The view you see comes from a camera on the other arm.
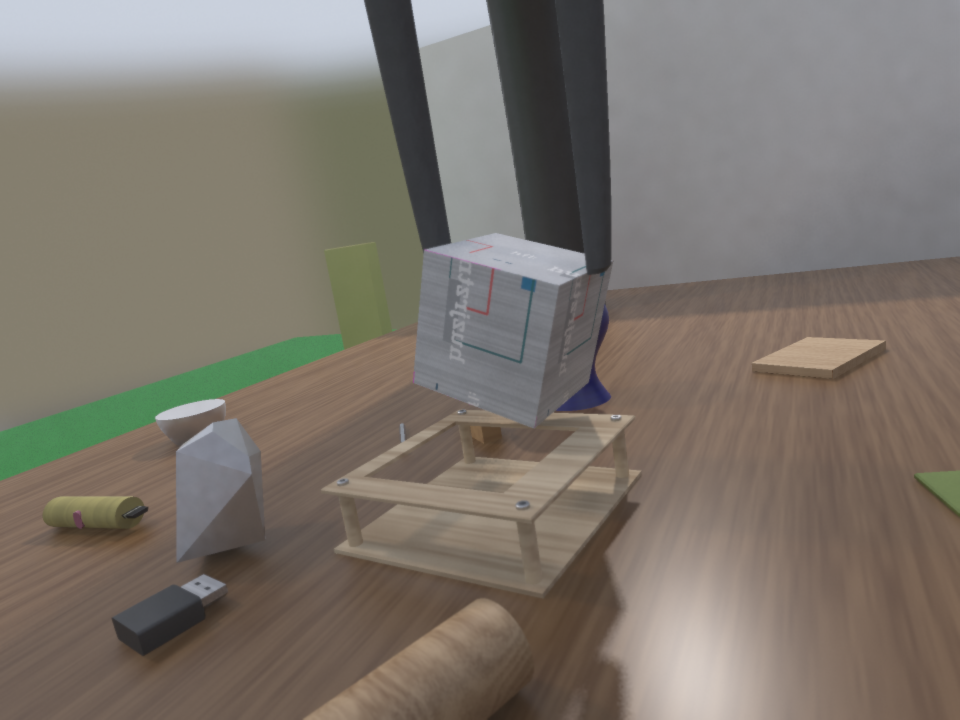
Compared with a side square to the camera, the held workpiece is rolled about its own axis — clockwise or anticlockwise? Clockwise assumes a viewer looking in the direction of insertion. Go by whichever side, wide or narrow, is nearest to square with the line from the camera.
Clockwise
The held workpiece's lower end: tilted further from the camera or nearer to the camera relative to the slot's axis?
Further
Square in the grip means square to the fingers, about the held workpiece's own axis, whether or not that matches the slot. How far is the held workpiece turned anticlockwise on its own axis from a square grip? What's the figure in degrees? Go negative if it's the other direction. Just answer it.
-5
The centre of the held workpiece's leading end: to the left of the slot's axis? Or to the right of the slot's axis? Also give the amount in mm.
15 mm right
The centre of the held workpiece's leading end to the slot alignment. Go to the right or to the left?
Left
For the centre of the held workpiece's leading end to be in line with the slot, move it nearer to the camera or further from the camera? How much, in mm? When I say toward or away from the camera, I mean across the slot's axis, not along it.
22 mm nearer
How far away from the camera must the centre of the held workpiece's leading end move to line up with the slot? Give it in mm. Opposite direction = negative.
-22
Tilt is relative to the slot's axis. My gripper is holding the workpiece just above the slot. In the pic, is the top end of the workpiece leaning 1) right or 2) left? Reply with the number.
1
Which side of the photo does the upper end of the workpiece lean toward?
The right.
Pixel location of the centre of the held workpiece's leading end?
(504, 382)
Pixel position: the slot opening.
(475, 451)
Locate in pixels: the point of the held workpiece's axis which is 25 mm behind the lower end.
(513, 321)
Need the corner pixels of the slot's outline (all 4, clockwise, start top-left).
(363, 476), (455, 421), (579, 427), (503, 493)
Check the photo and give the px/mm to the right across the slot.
2.8
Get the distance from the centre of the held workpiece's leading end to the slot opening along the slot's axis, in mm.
18
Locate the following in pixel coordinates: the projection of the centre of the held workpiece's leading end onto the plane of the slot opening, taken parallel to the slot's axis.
(510, 426)
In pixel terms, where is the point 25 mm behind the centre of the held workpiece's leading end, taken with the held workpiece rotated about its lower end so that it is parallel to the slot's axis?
(494, 319)
